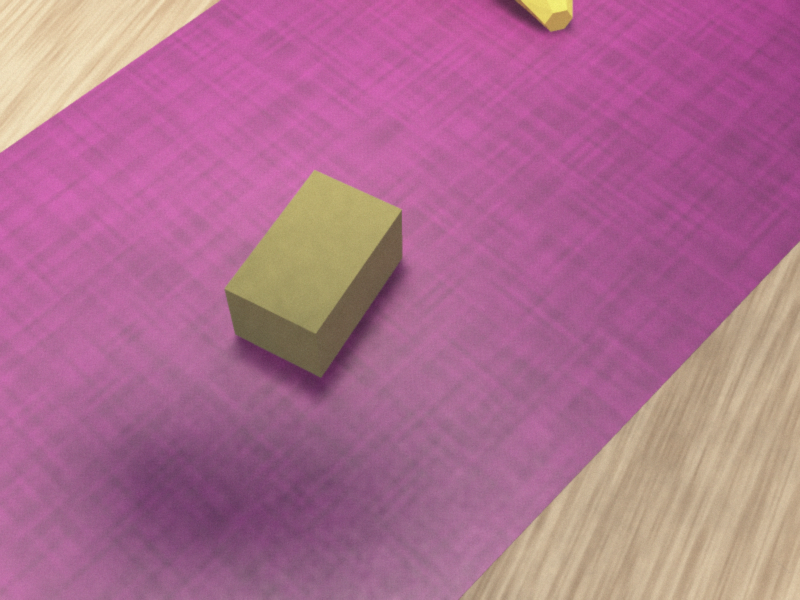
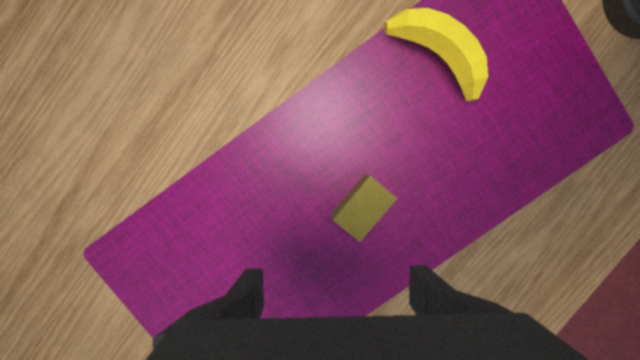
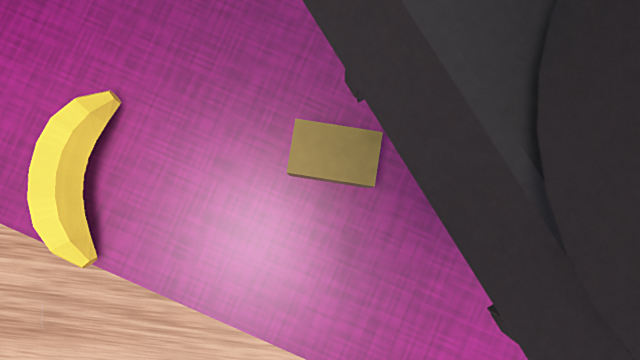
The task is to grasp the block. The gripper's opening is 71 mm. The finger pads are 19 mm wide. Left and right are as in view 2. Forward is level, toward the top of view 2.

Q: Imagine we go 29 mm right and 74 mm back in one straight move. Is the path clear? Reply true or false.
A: true
